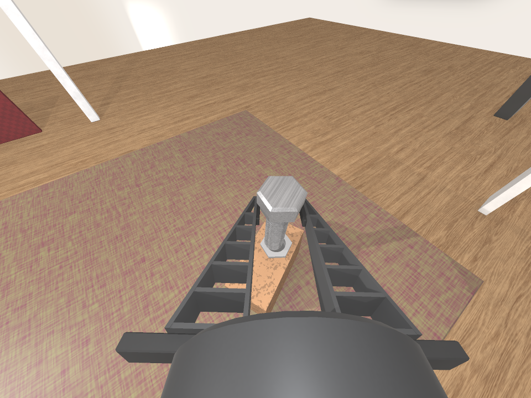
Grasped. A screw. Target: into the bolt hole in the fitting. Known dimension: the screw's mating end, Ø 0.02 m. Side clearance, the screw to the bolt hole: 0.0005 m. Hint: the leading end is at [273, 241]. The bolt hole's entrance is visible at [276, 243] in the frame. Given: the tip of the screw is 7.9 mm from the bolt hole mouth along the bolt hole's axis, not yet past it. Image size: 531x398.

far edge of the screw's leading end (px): [273, 233]
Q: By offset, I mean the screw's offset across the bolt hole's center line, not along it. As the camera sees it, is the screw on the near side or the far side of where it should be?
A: the near side
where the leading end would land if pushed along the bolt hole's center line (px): [273, 244]
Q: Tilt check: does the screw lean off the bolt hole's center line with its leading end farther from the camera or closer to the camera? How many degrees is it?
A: 3 degrees farther
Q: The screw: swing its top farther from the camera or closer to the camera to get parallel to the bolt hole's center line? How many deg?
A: 3 degrees farther
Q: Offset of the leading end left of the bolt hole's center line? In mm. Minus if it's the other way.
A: +2.9
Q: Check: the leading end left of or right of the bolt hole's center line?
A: left
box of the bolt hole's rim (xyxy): [266, 234, 285, 252]
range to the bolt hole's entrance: 22.0 cm
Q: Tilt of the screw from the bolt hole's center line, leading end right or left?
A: left
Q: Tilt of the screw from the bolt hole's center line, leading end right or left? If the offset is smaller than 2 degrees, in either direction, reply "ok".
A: left
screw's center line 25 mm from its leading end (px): [275, 231]
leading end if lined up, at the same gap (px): [276, 239]
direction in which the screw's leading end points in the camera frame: [-0.04, 0.57, 0.82]
